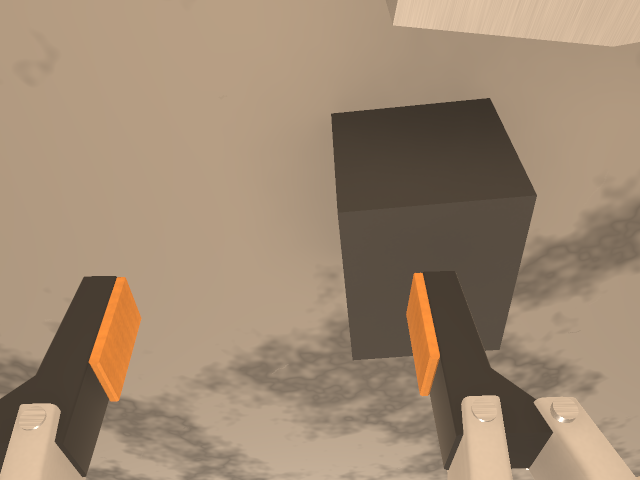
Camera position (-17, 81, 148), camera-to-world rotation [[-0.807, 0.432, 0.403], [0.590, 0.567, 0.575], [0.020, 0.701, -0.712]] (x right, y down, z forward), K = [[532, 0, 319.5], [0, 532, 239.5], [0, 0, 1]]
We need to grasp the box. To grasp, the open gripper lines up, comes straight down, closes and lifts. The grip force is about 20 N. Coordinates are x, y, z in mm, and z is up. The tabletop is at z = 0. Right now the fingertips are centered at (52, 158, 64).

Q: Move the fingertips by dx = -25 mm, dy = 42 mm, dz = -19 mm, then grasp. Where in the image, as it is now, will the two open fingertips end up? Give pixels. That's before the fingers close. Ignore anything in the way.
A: (316, 287) and (542, 283)

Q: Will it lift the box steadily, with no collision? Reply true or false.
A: true

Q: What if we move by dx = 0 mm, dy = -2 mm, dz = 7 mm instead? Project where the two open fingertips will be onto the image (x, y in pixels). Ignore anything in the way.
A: (120, 317) and (409, 312)

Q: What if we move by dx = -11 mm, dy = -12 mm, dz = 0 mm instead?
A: (123, 250) and (424, 246)

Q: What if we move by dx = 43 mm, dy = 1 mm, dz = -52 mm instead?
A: (88, 230) and (283, 228)

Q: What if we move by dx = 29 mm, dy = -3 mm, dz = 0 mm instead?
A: (54, 334) and (310, 330)

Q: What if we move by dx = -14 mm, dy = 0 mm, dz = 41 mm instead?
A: (133, 445) and (508, 438)

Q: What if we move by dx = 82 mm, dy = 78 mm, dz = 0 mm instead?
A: (151, 479) and (324, 475)
